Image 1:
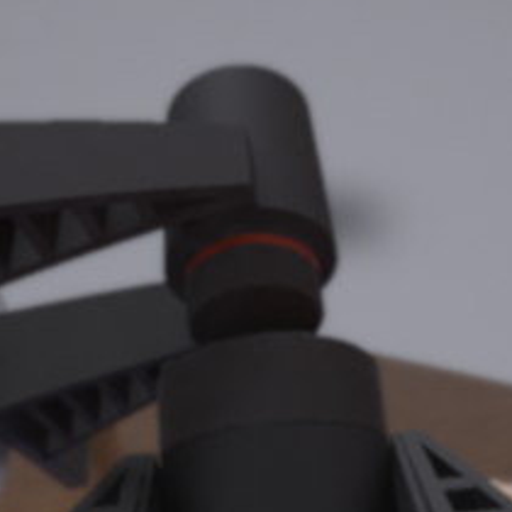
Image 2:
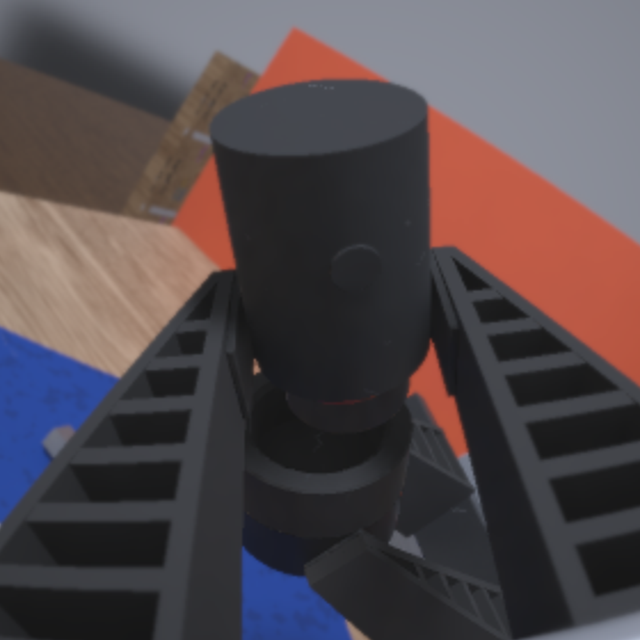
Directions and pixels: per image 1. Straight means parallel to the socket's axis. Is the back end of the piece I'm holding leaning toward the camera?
No.

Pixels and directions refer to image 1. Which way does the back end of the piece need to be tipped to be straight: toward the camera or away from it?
The back end needs to be tipped toward the camera.

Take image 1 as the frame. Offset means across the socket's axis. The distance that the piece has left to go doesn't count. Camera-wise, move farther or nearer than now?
Farther

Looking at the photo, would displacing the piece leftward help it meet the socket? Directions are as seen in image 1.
No

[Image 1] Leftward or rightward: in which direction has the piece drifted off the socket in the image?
Leftward

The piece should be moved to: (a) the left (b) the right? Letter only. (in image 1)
b
